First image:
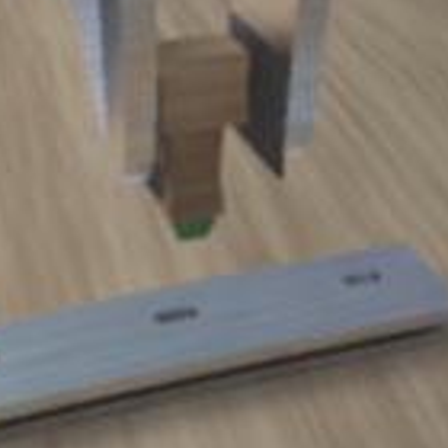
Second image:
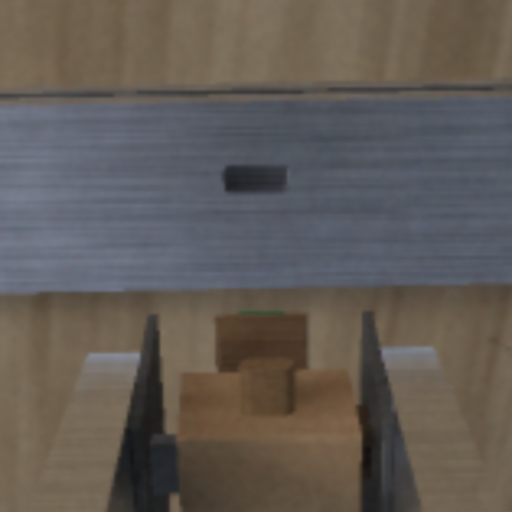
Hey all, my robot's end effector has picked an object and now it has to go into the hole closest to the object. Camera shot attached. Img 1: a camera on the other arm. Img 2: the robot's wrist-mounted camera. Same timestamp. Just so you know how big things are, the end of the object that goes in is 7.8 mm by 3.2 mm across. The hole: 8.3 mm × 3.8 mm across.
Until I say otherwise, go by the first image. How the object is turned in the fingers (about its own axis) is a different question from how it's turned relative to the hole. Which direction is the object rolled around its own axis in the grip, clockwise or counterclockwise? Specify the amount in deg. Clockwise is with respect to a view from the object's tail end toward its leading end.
0°
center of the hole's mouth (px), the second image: [256, 179]
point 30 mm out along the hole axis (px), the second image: [258, 273]
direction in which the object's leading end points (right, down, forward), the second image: [-0.03, -0.44, 0.90]
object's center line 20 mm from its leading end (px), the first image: [192, 135]
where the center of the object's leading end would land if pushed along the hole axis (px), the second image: [258, 243]
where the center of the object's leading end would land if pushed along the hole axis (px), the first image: [192, 340]

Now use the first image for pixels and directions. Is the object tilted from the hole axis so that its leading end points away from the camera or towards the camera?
towards

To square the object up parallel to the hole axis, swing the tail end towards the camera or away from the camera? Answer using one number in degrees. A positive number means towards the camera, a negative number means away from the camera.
2
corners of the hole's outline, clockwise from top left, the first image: [152, 314], [193, 305], [199, 316], [158, 324]
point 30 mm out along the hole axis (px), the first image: [174, 180]
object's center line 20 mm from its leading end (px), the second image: [265, 401]
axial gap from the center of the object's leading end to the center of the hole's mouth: 23.0 mm

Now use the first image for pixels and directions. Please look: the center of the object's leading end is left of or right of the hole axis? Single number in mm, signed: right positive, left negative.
3.0

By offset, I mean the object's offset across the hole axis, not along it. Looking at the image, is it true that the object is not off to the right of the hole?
No
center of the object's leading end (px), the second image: [260, 319]

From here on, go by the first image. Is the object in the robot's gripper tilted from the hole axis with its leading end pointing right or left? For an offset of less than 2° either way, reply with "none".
none
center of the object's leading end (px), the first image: [191, 236]

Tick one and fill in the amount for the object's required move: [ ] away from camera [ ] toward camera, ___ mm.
Away from camera, 8.3 mm
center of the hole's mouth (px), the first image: [176, 315]

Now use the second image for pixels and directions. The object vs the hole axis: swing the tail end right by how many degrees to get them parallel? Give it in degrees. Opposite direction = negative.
-1
